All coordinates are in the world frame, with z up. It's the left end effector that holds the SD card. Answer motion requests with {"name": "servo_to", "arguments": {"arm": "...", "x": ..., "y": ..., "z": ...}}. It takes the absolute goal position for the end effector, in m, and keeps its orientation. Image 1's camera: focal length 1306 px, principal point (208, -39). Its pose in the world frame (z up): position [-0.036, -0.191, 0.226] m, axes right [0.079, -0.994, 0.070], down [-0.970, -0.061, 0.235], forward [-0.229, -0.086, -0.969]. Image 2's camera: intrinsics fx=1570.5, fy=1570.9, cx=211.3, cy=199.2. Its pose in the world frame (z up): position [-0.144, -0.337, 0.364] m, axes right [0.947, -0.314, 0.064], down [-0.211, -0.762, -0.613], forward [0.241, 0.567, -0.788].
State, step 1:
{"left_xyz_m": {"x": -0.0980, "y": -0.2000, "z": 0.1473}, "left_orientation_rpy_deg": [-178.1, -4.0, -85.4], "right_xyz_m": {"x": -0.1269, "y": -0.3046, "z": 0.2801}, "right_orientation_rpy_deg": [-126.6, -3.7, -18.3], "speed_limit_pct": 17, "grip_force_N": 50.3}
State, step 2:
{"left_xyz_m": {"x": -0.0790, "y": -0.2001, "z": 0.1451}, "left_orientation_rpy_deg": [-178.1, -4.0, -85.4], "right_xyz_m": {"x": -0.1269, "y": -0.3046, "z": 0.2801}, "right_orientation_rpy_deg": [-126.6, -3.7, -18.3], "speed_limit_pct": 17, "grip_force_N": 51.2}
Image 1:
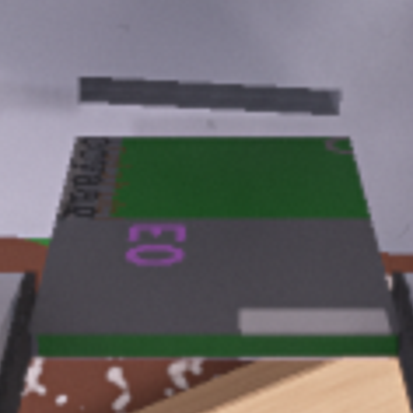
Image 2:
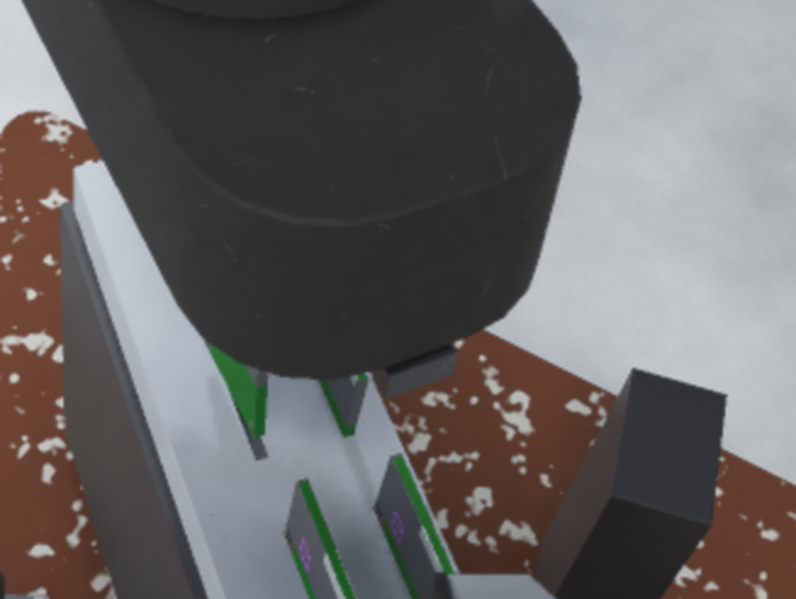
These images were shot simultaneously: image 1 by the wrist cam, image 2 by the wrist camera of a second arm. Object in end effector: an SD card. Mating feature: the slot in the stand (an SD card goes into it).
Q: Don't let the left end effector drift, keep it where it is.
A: {"name": "servo_to", "arguments": {"arm": "left", "x": -0.0790, "y": -0.2001, "z": 0.1451}}
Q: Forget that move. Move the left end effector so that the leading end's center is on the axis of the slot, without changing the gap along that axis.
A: {"name": "servo_to", "arguments": {"arm": "left", "x": -0.0769, "y": -0.2002, "z": 0.1451}}
